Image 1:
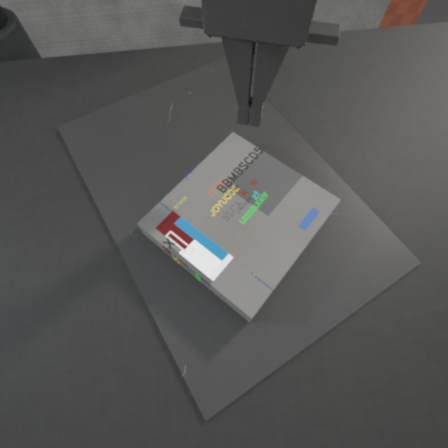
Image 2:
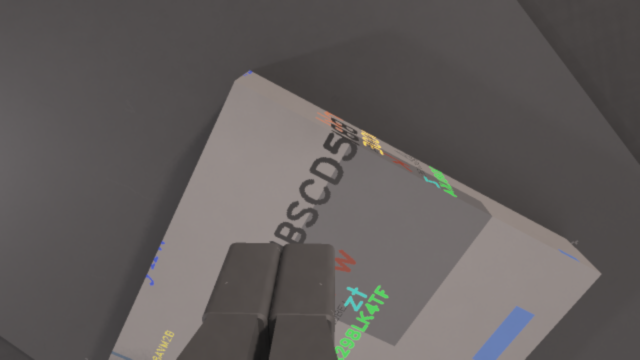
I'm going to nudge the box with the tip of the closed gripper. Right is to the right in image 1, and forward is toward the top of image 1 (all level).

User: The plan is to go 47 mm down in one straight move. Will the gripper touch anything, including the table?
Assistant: No.
